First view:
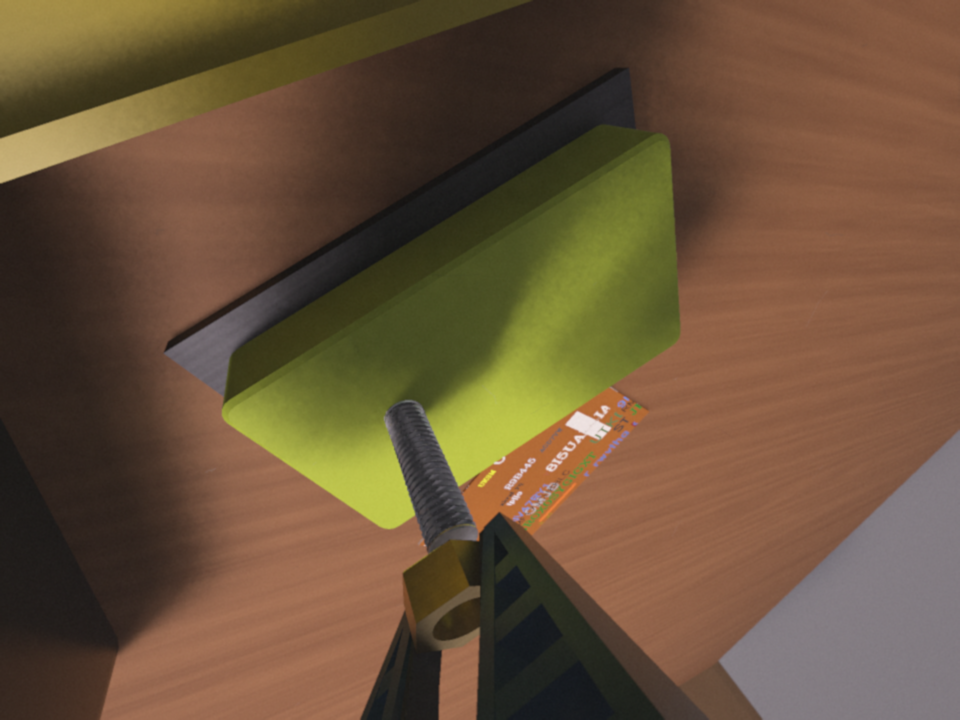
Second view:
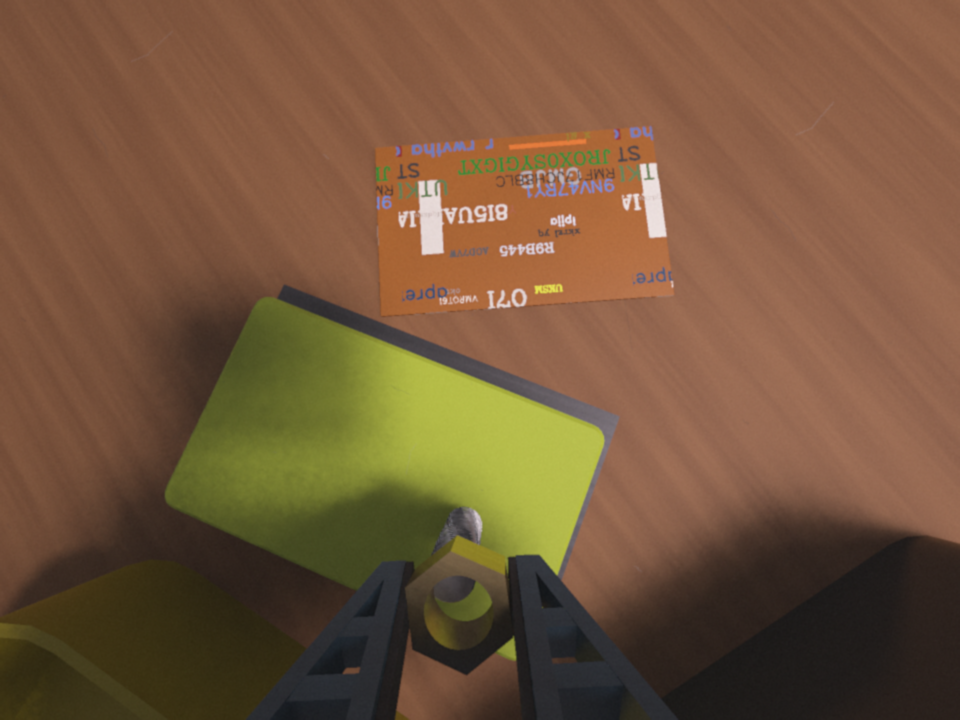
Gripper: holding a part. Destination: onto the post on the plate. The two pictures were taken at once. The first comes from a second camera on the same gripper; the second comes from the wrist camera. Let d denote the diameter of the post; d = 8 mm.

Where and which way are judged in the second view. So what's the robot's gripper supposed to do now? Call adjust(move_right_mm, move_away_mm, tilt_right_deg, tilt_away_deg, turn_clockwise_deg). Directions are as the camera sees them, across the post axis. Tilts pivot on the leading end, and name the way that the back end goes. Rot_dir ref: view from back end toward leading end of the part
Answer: adjust(-2.3, -0.1, 2, -2, 0)
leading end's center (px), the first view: (447, 570)
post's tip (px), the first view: (454, 544)
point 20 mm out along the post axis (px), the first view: (518, 708)
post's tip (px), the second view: (450, 576)
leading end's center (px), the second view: (464, 588)
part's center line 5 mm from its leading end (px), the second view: (460, 605)
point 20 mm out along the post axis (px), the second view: (429, 655)
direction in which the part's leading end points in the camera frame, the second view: [0.06, 0.11, 0.99]
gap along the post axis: 2.6 mm
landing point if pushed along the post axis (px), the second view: (465, 580)
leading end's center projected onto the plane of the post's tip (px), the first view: (441, 553)
